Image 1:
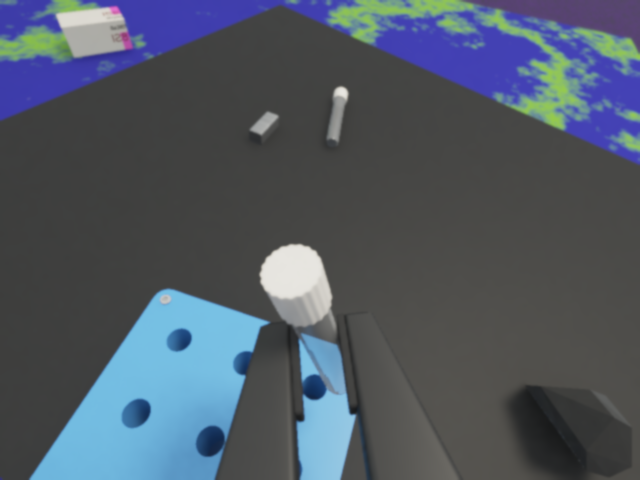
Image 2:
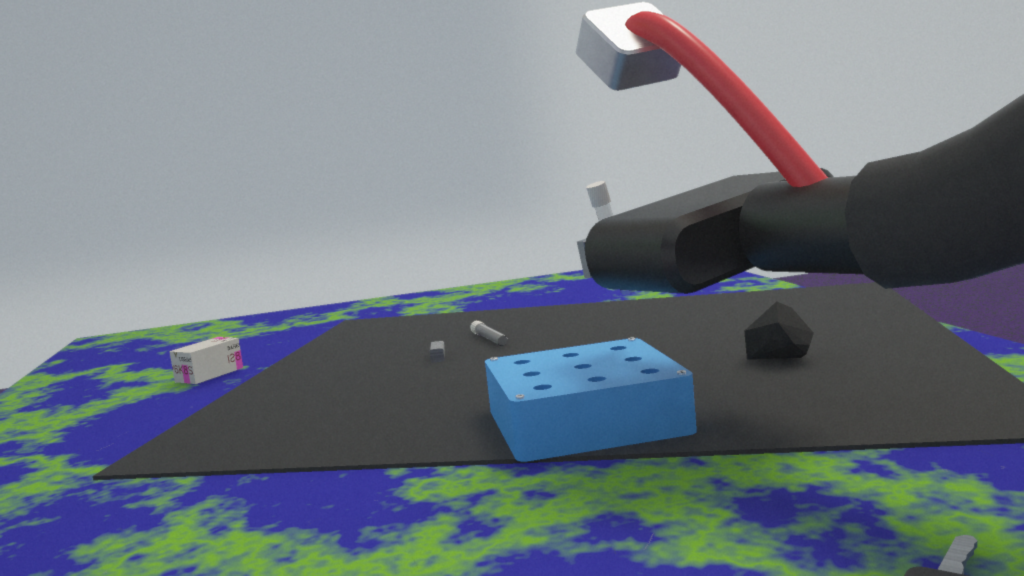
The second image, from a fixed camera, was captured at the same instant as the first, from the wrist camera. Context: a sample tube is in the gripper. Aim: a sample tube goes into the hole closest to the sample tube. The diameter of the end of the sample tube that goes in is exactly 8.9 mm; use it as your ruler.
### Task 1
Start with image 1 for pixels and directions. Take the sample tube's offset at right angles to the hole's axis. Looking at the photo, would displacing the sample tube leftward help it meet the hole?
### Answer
Yes
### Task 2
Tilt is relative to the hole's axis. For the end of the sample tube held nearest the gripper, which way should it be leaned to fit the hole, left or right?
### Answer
right
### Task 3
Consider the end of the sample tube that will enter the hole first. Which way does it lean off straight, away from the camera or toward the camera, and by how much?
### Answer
Away from the camera, 5°
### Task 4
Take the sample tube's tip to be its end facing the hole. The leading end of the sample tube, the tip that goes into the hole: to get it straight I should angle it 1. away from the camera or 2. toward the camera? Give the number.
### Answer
2
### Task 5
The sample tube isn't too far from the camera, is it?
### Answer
No, it isn't.
